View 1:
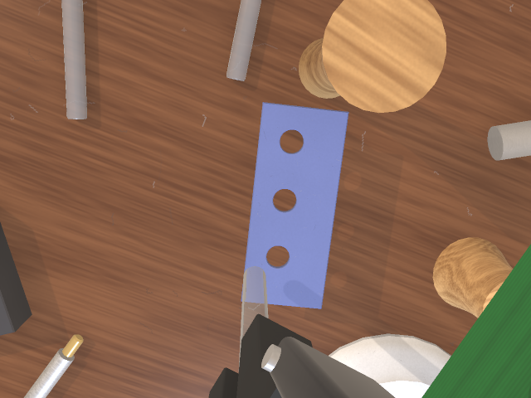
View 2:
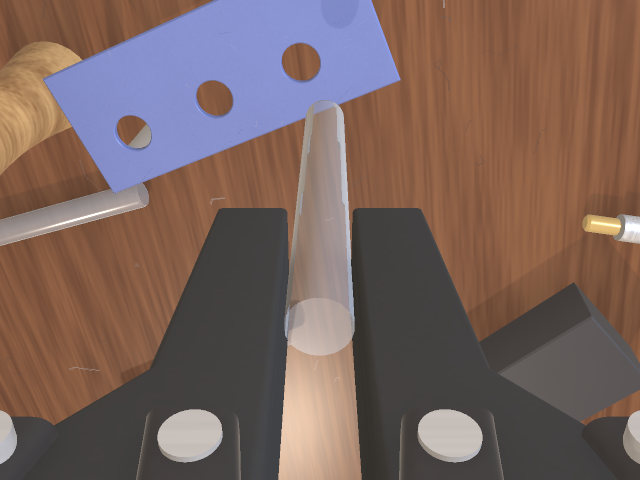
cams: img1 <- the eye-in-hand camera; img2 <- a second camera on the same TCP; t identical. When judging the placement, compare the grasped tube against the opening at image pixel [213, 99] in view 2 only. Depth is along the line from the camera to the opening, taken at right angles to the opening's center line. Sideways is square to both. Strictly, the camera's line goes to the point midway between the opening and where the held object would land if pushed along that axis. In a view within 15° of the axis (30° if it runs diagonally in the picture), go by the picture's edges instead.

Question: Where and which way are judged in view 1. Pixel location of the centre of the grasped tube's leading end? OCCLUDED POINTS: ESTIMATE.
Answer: [254, 275]

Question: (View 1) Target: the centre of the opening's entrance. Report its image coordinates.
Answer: [284, 200]

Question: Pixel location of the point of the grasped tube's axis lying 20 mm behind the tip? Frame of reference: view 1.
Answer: [254, 296]

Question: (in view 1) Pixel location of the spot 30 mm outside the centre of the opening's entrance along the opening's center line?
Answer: [290, 216]

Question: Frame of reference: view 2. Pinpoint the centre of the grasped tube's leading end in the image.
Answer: [324, 117]

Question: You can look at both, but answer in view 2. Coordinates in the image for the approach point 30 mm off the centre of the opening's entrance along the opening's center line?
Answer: [185, 142]

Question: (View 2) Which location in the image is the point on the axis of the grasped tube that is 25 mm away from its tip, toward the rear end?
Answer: [323, 159]

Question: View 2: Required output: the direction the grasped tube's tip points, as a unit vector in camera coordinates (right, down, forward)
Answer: [0.02, -0.48, 0.88]

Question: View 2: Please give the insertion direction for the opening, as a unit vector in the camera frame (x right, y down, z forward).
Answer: [0.05, -0.49, 0.87]

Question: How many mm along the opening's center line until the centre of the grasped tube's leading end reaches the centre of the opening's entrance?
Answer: 17.2 mm

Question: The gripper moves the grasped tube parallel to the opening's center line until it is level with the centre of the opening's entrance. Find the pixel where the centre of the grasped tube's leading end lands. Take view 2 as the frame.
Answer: [328, 94]

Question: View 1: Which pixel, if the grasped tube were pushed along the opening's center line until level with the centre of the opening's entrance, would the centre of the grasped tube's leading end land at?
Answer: [254, 262]

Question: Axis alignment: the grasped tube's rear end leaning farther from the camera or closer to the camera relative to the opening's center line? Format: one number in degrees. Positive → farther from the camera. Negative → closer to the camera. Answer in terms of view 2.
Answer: -1

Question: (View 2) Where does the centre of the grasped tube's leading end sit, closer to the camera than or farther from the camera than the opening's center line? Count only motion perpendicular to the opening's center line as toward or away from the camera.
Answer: Closer

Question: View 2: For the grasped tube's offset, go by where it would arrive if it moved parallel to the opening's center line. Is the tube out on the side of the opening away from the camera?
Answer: No

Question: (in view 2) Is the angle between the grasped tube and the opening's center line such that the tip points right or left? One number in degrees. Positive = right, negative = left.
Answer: -2

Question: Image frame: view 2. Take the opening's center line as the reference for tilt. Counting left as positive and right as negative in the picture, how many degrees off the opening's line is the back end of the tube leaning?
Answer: -2°

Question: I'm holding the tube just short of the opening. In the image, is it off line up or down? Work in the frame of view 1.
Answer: down

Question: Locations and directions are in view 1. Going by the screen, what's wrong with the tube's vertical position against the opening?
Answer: It's low

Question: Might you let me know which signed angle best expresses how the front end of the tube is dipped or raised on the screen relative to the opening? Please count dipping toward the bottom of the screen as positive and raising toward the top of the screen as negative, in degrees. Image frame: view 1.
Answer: -2°
